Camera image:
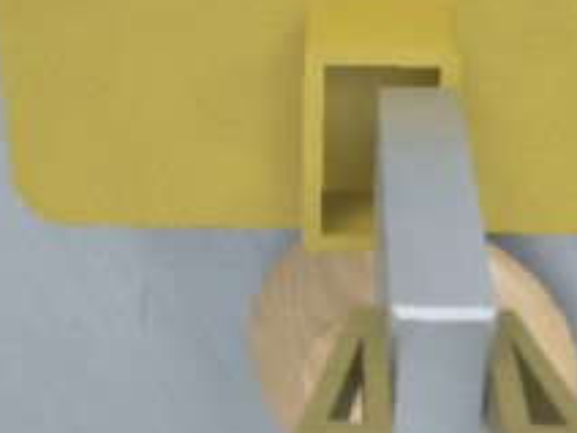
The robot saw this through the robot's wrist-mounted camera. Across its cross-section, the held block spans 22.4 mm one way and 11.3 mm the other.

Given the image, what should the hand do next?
Shift the held block 0.0051 m to the left. Then slide it straight in.
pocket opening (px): (378, 154)
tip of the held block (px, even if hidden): (413, 155)
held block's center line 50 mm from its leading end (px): (432, 339)
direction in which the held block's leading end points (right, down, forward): [0.02, -0.51, 0.86]
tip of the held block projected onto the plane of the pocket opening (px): (413, 148)
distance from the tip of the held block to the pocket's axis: 0.0052 m
